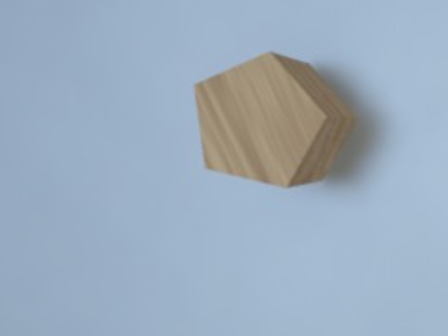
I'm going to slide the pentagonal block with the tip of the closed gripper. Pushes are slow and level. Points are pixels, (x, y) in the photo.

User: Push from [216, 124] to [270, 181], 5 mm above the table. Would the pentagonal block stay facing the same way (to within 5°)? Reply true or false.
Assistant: false
